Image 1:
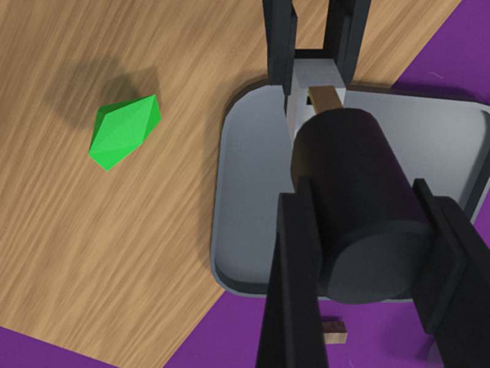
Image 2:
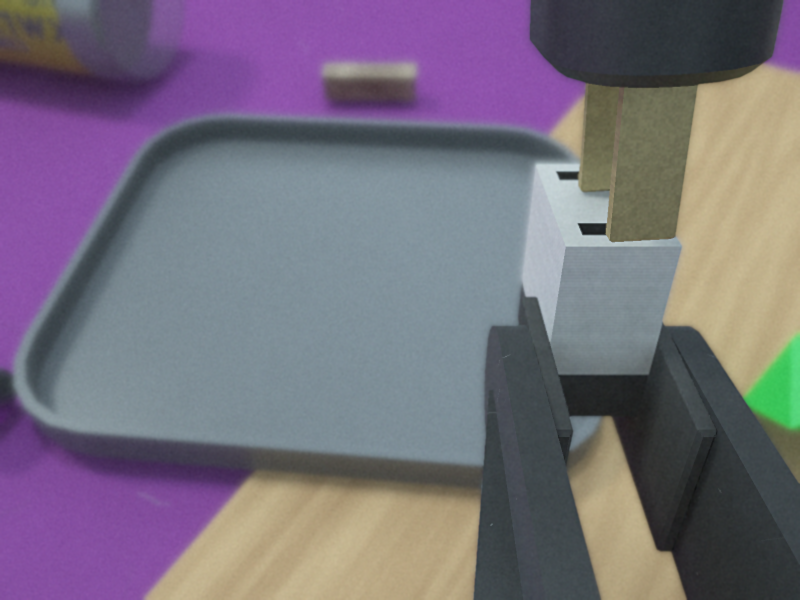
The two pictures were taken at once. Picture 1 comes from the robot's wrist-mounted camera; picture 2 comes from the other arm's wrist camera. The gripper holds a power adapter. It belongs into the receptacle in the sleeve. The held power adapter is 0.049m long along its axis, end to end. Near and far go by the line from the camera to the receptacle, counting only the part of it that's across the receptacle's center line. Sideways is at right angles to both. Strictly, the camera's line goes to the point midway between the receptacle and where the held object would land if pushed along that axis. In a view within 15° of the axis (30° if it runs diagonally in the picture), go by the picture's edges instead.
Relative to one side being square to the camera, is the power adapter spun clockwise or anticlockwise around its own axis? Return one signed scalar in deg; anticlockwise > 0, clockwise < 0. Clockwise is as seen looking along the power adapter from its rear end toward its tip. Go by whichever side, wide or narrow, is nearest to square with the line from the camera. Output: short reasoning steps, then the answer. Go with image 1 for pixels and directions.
Across its tip, its midline runs from x=304, y=109 to x=328, y=108
Square to the camera, that would run from x=305, y=113 to x=328, y=104
So it's rolled about 24° clockwise
=> -24
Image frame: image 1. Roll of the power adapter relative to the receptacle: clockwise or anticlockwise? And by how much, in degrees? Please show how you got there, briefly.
Across its tip, its midline runs from x=304, y=109 to x=328, y=108
Matched to the receptacle, that would run from x=304, y=109 to x=328, y=108
So it's rolled about 0°
=> 0°
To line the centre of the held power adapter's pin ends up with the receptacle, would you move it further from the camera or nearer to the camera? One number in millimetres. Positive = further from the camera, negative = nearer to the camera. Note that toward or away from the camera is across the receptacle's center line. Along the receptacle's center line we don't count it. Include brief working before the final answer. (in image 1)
Image 1: tip at x=316, y=109, receptacle at x=318, y=121
Image 2: tip at x=622, y=212, receptacle at x=601, y=200
Let g be the gap along the axis, d the offset away from image 1's camera, and s the offset to the right in image 1
s ≈ 0.7 mm
In image 1 it looks -3.2 mm out along the axis: 0.57 g + 0.82 d = -3.2
In image 2 it looks -0.9 mm out along the axis: 0.9 g + 0.34 d - 0.28 s = -0.9
Solving: g = 0.9 mm, d = -4.6 mm
=> 4.6
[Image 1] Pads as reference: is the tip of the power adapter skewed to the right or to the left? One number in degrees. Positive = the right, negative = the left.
-7
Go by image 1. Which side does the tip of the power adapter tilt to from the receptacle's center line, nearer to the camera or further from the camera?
Nearer
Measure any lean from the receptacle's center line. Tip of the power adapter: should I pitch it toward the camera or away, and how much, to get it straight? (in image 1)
Away, 6°
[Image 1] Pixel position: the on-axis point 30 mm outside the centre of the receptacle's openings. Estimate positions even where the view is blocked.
x=342, y=199
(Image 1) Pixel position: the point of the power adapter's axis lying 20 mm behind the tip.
x=336, y=162
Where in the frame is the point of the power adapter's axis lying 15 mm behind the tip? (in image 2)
x=637, y=65
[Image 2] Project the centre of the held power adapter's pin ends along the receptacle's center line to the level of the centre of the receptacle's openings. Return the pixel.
x=620, y=219
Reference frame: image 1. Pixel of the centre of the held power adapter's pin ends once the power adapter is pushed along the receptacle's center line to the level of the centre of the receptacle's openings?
x=316, y=107
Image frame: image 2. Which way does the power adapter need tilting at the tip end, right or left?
Left
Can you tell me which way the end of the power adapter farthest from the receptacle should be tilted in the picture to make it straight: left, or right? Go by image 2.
Right
